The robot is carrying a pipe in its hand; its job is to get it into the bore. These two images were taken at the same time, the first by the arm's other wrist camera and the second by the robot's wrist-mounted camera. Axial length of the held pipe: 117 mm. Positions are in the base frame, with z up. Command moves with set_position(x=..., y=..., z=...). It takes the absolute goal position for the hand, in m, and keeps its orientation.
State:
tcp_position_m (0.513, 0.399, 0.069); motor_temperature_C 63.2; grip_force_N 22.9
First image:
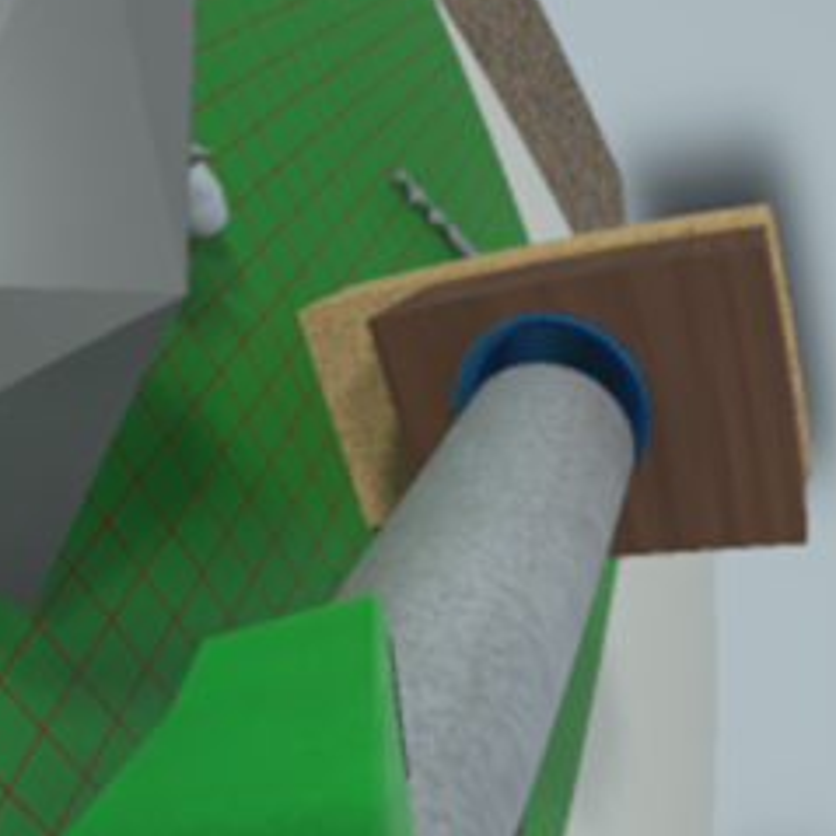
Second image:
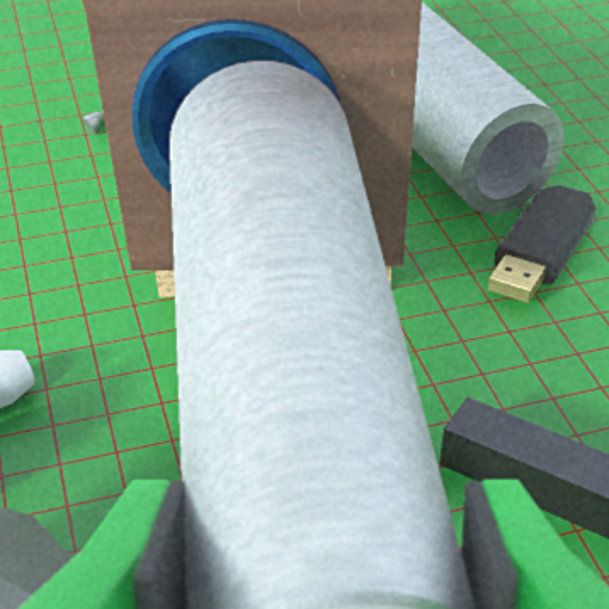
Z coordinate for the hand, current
0.069 m
